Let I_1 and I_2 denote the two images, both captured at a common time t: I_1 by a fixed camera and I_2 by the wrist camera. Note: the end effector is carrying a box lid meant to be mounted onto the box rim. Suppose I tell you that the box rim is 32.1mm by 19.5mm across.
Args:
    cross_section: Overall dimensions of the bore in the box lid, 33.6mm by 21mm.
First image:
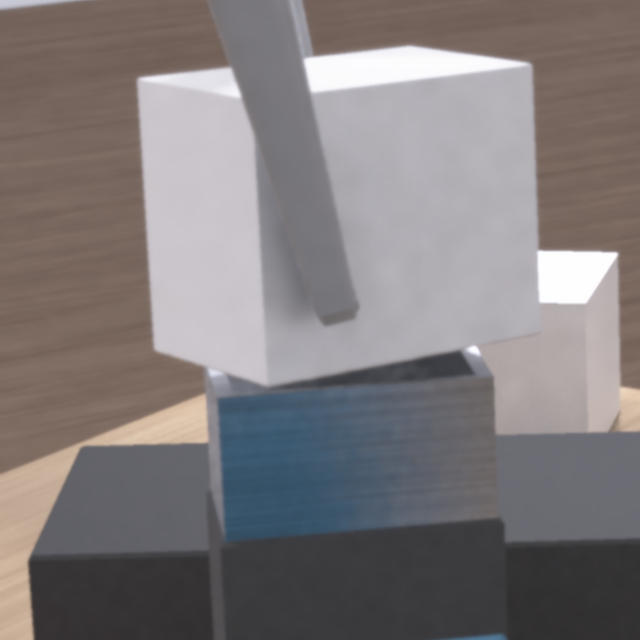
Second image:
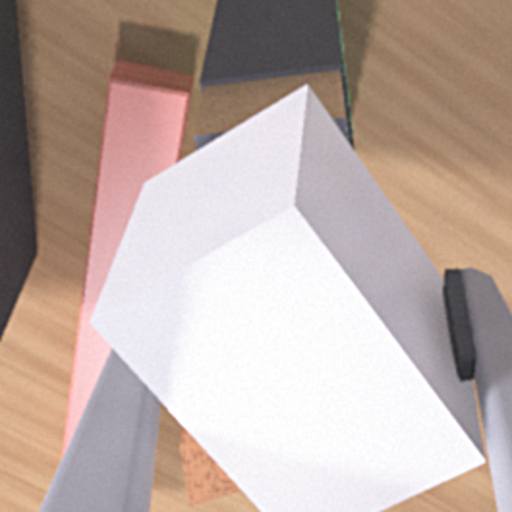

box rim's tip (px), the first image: (346, 364)
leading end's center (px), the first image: (348, 343)
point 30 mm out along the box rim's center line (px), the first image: (335, 115)
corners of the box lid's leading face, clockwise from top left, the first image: (154, 352), (421, 303), (541, 334), (267, 388)
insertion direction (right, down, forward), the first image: [0.01, 0.96, 0.27]
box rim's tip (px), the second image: (287, 235)
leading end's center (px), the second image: (307, 244)
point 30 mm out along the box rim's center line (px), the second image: (286, 367)
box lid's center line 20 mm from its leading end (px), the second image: (300, 330)
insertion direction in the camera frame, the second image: [-0.05, -0.48, 0.87]
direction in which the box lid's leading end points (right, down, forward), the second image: [0.00, -0.49, 0.87]
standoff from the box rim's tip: 3.3 mm
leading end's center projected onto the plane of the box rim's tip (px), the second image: (307, 232)
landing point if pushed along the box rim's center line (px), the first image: (350, 370)
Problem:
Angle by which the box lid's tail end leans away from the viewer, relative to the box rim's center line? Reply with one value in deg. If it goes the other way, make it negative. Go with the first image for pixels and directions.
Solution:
+3.0
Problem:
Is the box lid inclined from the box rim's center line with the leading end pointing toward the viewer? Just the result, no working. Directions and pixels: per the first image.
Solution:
yes
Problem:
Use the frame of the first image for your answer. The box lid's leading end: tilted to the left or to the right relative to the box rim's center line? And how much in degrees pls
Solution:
0.3° right
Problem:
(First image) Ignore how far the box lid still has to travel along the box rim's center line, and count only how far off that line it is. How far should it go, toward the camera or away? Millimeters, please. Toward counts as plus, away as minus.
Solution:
-2.7 mm
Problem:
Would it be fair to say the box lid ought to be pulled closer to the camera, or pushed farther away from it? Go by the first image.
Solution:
pushed
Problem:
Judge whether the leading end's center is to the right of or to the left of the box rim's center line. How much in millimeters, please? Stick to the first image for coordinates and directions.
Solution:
0.4 mm right
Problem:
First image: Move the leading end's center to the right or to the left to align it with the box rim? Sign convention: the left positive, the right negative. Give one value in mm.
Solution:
+0.4
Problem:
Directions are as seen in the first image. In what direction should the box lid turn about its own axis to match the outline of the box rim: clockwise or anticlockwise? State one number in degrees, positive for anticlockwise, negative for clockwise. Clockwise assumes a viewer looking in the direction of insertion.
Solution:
-26.0
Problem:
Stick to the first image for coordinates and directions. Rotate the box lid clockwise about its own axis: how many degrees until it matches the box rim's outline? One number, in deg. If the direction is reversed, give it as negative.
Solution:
+26.0
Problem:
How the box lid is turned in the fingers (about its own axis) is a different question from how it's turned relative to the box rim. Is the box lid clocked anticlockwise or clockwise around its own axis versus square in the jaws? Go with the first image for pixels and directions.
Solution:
anticlockwise
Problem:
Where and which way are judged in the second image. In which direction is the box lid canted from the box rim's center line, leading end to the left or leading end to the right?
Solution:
right
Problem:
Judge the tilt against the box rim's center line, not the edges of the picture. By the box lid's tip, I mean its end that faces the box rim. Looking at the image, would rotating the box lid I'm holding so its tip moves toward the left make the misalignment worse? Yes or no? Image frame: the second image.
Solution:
No
